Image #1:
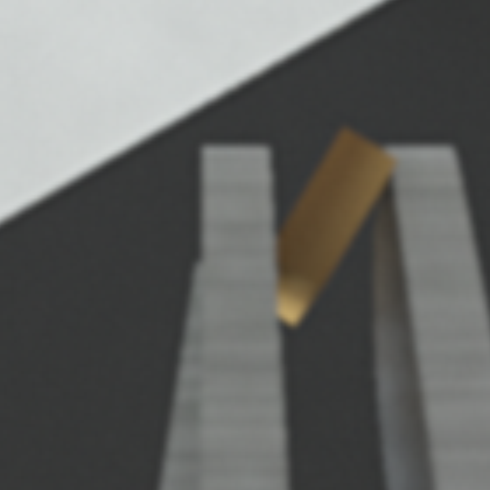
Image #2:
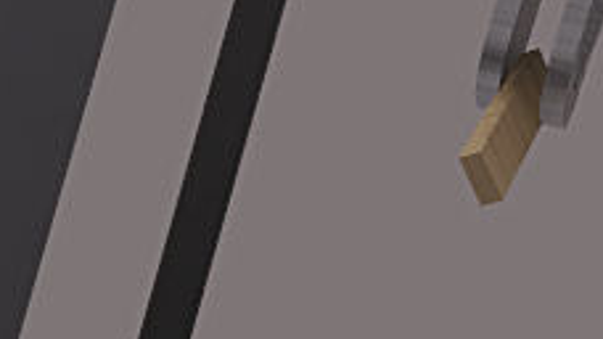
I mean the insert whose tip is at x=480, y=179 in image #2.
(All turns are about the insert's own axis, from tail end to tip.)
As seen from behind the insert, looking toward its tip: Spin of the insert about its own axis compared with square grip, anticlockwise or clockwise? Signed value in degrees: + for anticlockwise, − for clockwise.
-32
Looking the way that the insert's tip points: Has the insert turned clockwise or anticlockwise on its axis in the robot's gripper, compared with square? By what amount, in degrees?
clockwise, 32 degrees
